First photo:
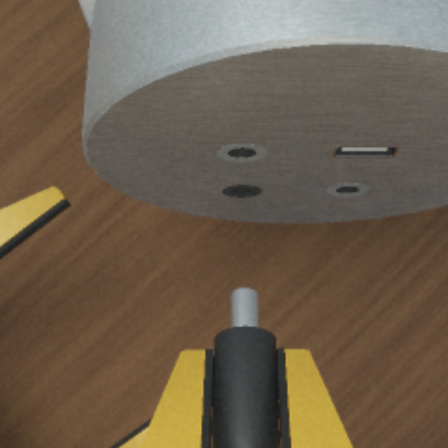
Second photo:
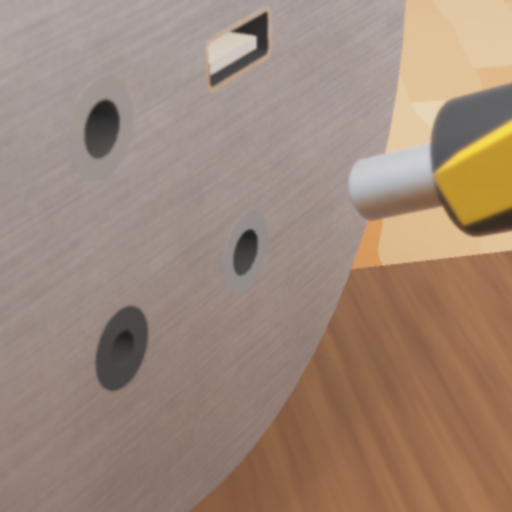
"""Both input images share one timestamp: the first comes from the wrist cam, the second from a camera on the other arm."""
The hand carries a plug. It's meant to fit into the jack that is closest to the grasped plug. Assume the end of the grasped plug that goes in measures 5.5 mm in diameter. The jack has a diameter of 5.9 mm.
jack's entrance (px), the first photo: (242, 152)
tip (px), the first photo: (244, 292)
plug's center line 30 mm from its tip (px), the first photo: (245, 437)
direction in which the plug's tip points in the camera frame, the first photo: [-0.01, -0.79, 0.61]
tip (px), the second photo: (360, 191)
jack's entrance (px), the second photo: (101, 129)
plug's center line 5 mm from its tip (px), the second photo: (407, 181)
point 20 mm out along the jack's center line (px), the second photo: (274, 166)
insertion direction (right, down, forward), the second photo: [-0.82, -0.28, 0.50]
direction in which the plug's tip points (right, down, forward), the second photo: [-0.72, 0.07, 0.69]
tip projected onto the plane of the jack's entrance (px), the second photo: (102, 134)
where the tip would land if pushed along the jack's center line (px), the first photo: (242, 153)
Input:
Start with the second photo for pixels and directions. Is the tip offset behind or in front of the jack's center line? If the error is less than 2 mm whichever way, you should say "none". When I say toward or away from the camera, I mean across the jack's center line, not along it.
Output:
none
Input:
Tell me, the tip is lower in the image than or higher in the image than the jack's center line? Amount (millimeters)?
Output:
lower, 0.5 mm
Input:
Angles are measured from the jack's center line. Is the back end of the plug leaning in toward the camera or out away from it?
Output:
toward
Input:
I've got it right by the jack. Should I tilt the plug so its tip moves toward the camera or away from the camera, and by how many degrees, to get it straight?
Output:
Tip toward the camera, 12°
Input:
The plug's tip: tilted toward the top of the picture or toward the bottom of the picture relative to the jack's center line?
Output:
down
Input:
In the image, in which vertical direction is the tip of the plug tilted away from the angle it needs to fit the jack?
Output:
Down
